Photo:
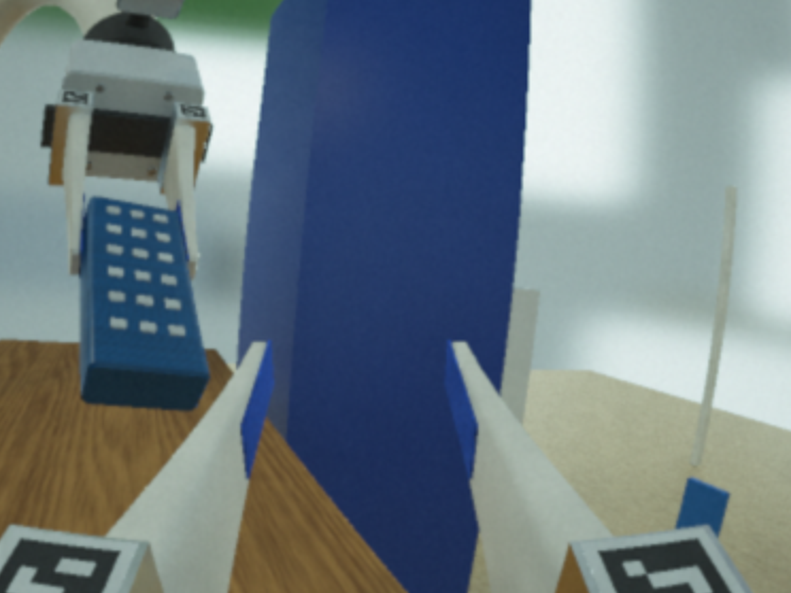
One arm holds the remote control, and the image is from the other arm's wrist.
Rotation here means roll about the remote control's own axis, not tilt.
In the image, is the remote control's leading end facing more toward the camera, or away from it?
toward
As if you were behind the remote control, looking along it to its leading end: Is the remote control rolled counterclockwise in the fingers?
yes
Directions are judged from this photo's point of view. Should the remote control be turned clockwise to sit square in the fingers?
no
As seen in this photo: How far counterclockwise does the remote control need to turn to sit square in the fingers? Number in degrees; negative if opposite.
7
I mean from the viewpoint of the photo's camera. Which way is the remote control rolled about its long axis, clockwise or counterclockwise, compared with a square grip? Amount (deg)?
7° clockwise
